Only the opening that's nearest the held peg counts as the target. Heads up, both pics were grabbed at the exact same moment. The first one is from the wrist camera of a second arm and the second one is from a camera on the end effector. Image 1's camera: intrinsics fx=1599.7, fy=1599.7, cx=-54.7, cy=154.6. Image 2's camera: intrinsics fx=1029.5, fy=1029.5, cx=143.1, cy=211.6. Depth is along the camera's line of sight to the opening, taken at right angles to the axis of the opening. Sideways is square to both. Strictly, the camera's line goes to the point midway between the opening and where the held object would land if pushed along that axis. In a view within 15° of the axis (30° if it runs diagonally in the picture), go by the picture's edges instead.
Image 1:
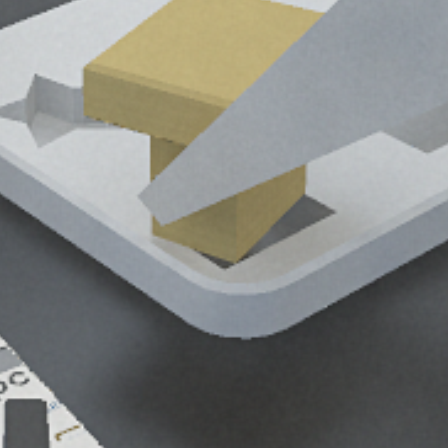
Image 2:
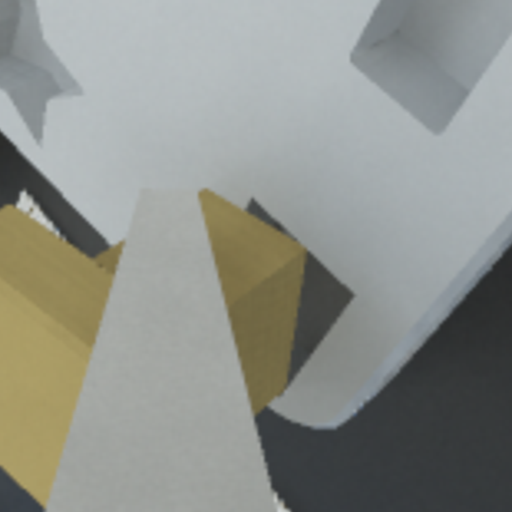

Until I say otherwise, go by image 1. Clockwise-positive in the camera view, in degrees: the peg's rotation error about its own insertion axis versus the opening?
-18°

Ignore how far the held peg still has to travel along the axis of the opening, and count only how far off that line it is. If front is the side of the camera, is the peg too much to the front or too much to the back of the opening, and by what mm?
Too much to the back, 1.6 mm.

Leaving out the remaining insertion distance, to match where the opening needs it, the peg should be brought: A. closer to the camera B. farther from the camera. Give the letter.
A

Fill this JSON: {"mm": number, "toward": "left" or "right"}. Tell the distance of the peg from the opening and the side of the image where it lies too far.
{"mm": 3.1, "toward": "left"}

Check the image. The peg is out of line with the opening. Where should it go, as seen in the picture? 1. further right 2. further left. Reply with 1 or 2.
1

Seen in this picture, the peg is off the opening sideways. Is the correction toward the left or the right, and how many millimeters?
Toward the right, 3.1 mm
